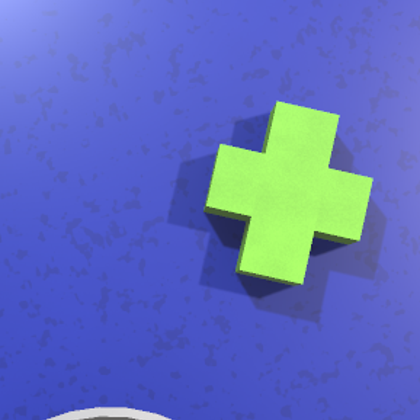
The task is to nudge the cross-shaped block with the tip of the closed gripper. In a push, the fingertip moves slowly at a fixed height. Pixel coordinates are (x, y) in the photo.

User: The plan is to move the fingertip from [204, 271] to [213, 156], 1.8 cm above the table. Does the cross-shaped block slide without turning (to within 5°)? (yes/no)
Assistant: no
